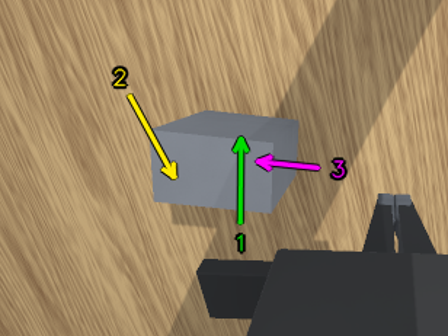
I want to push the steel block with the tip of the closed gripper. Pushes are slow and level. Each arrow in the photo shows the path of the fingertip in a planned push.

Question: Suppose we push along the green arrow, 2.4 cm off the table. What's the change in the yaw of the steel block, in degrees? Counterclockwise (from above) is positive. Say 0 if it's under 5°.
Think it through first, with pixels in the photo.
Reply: The push goes from (240, 222) to (241, 139).
In the photo, it goes mostly up.
The center of mass is at (234, 156). Projected to the push's height, it's at (240, 151).
The push's line passes through the center of mass.
Pushing up, through the center of mass, slides it with almost no turn.
Answer: 0
